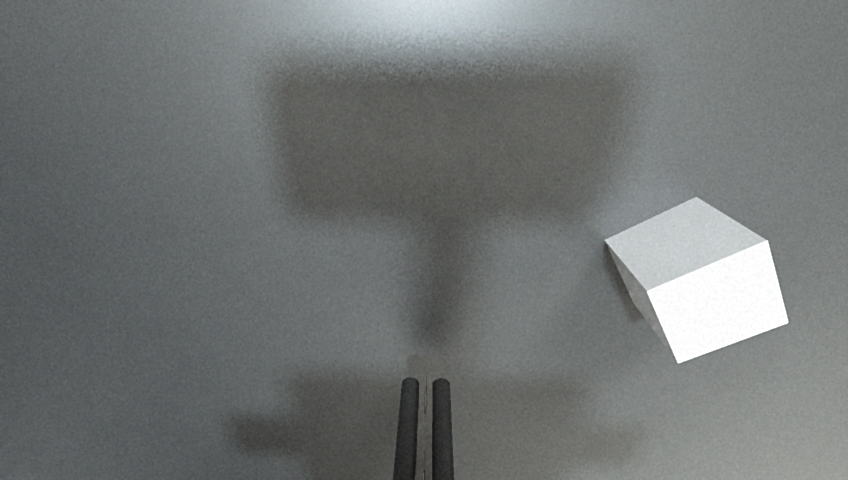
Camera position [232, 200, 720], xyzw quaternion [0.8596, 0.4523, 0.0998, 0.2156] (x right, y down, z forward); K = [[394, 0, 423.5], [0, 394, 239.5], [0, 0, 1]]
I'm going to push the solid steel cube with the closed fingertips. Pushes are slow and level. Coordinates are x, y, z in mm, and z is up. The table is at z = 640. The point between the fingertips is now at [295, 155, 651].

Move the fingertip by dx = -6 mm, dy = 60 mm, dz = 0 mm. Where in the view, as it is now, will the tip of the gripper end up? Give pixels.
[658, 253]

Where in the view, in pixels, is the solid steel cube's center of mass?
[687, 277]

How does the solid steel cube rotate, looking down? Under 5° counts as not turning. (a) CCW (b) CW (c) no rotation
b

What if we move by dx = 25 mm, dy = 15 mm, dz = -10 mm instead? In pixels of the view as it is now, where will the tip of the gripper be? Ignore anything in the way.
[521, 392]
